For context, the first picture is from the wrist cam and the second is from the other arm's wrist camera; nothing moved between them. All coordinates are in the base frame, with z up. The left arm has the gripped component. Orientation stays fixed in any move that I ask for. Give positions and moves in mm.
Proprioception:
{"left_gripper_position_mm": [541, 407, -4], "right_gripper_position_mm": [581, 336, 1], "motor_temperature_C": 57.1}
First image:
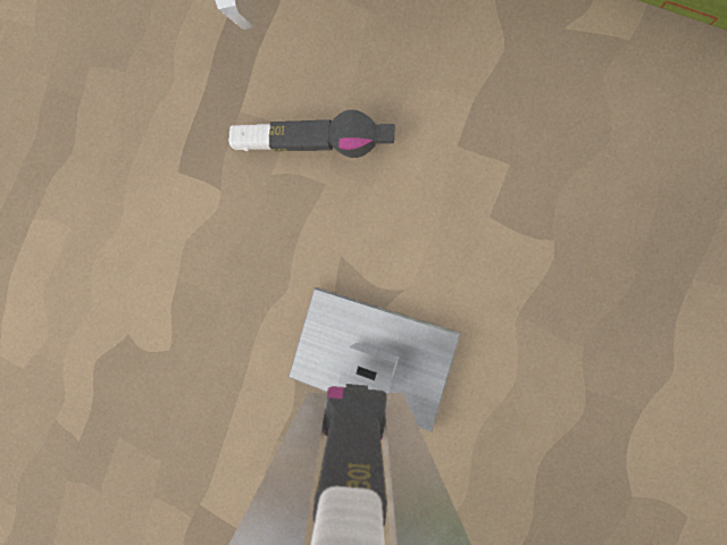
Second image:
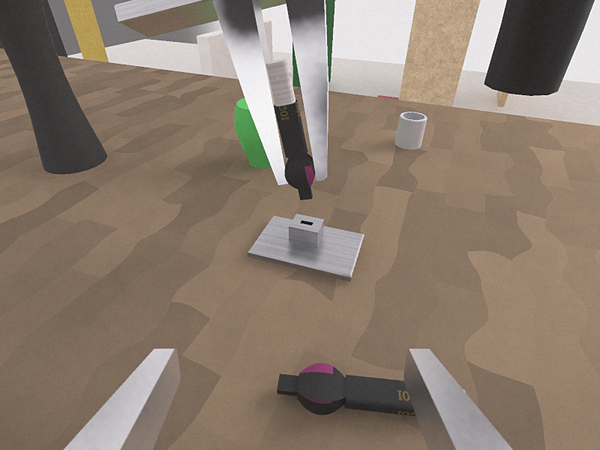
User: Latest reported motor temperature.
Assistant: 57.1 C
